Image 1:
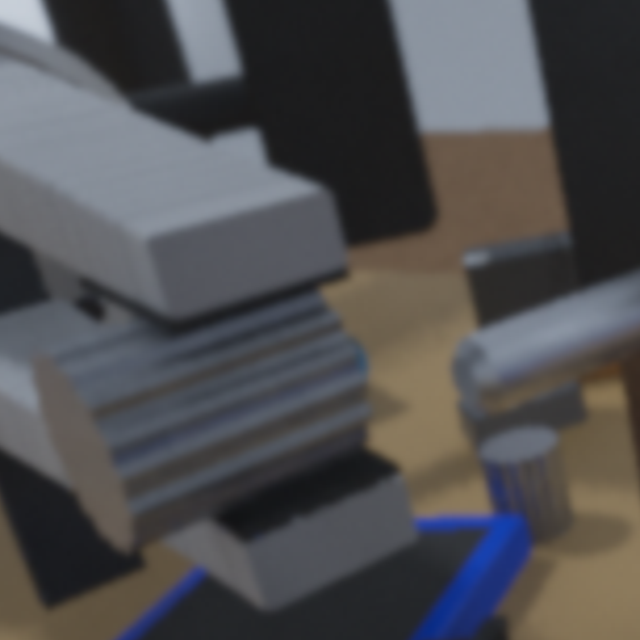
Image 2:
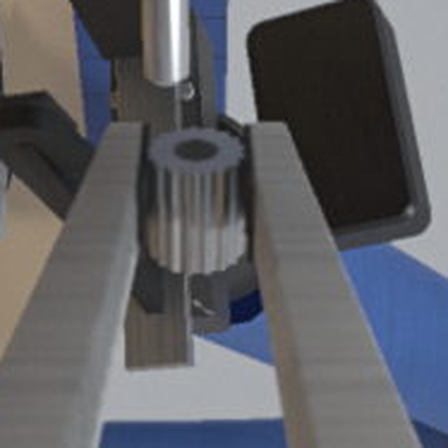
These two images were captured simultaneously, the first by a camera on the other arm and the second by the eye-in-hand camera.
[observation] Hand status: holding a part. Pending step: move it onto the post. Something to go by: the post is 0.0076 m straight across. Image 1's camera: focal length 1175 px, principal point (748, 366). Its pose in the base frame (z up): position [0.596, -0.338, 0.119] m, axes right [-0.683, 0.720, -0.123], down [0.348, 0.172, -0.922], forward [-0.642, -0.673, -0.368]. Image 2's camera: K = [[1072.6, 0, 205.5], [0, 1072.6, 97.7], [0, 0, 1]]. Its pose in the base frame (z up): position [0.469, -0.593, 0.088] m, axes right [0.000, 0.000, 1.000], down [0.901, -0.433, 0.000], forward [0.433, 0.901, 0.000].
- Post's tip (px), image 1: (464, 381)
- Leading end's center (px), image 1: (318, 362)
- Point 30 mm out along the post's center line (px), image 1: (122, 520)
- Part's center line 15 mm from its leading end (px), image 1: (143, 429)
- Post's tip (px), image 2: (166, 81)
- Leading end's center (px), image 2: (195, 150)
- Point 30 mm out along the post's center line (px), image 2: (168, 235)
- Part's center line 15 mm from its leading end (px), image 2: (196, 225)
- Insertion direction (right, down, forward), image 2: [0.00, -0.92, -0.39]
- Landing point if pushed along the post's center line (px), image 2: (195, 91)
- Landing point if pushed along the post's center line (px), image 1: (428, 322)
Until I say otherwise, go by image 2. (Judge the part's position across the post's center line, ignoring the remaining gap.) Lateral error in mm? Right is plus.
4.9 mm
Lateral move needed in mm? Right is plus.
-4.9 mm
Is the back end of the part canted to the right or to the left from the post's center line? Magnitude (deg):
0 degrees
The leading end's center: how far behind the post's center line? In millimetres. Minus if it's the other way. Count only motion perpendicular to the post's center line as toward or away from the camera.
-4.5
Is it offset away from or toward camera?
Toward
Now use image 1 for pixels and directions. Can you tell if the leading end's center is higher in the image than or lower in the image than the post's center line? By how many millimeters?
Higher, 6.2 mm
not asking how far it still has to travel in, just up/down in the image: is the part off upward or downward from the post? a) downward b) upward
b
